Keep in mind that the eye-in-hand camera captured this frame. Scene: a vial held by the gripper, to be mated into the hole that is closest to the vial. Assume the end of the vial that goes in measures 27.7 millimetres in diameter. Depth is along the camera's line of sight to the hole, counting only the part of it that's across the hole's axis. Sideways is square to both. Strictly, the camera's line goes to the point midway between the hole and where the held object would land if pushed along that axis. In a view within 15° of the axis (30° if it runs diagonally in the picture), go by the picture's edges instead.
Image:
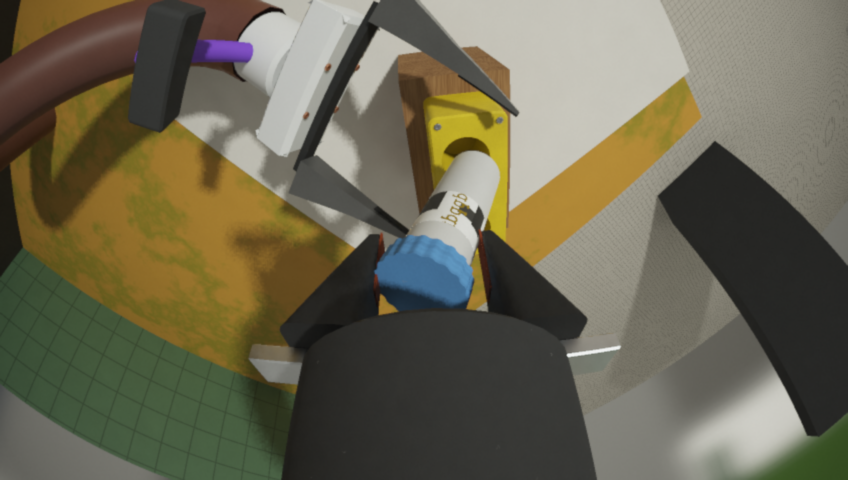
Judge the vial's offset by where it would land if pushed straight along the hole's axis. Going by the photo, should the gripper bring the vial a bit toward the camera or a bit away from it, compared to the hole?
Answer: A bit away from the camera, 7.2 mm.

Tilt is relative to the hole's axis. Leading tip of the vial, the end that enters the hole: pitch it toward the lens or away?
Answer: Toward the lens

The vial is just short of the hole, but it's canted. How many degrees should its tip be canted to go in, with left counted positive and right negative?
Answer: +21.1°
